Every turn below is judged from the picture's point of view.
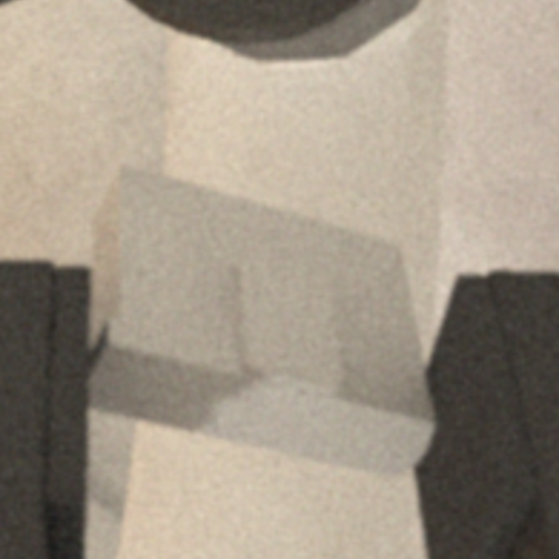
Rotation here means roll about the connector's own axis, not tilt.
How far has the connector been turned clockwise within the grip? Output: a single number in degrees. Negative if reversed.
19

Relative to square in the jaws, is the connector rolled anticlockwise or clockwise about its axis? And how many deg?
clockwise, 19°

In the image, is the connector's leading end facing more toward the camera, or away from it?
away
